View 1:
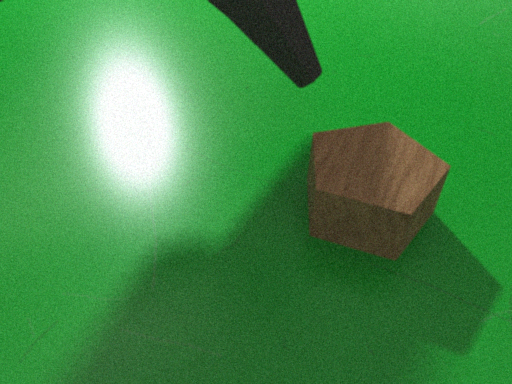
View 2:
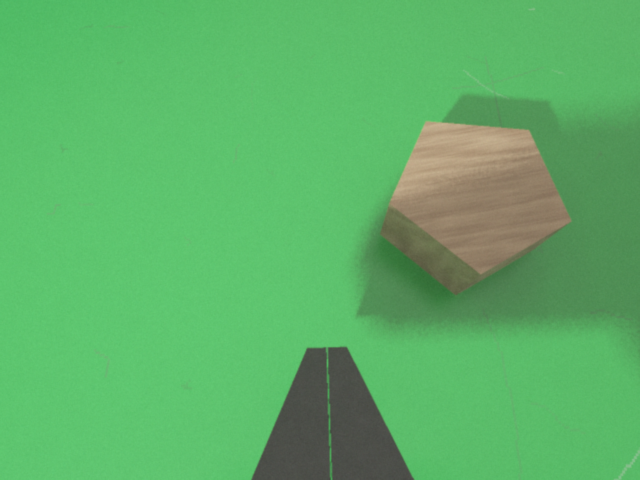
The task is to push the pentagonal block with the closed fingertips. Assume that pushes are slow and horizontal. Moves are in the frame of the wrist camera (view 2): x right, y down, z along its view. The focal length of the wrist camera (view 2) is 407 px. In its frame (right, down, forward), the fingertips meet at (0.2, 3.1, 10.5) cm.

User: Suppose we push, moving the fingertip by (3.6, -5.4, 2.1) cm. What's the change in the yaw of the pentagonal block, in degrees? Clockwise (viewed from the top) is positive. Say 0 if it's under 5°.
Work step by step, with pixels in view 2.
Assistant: The push goes from (327, 358) to (442, 163).
In view 2, it goes mostly up.
The center of mass is at (466, 204). Projected to the push's height, it's at (472, 195).
The push's line passes left of the center of mass.
Pushing up, left of the center of mass, turns it clockwise.
Answer: 39

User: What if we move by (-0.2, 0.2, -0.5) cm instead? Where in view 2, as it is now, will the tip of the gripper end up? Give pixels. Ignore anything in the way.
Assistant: (317, 372)
